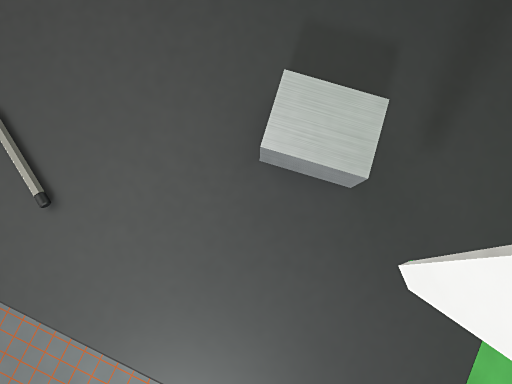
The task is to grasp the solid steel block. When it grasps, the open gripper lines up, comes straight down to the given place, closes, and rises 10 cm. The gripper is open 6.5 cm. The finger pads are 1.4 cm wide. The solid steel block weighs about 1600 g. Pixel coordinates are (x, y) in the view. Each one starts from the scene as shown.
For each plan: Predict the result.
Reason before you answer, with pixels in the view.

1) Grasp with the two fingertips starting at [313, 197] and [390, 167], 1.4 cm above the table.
Way in: clear.
The fingers overlap it by 3.3 cm from their tips.
They meet a corner or a slope.
That's too steep for friction to hold.
Answer: It slips out as the fingers close.

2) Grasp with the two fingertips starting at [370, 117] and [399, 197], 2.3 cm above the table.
Way in: a finger hits the solid steel block at [370, 106].
Answer: A finger hits the solid steel block on the way in.
